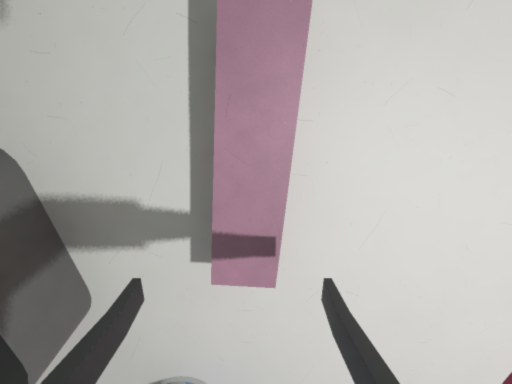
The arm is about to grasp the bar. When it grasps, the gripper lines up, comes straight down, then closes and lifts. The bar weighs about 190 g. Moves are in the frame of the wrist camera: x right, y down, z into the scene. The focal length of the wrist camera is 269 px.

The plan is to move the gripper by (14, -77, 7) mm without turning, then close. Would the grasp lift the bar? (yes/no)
no

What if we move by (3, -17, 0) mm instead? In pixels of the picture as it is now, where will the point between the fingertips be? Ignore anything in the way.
(239, 256)

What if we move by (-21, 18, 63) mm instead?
(211, 283)
